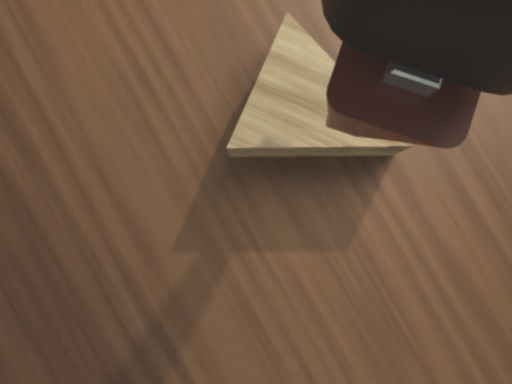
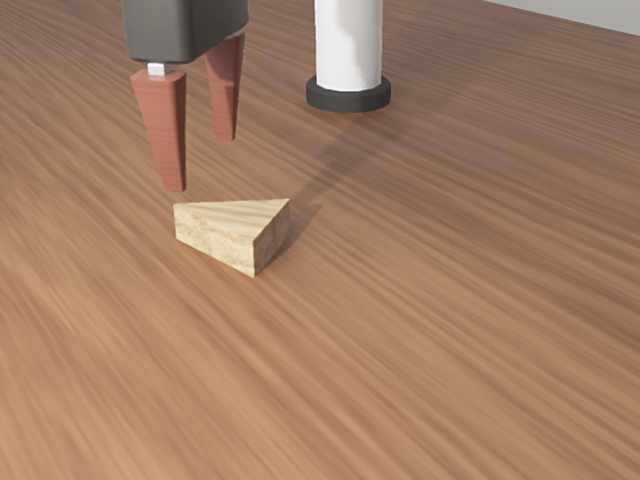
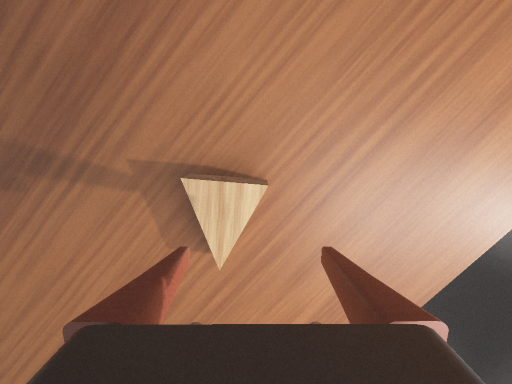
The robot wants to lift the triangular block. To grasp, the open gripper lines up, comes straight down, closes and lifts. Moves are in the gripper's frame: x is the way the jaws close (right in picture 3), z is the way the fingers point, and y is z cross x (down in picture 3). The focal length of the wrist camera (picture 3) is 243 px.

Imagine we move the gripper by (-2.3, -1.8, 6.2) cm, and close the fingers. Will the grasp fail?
No

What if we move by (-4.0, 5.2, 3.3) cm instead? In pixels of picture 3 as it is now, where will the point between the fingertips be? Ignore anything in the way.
(203, 297)

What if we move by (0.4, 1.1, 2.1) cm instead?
(261, 255)
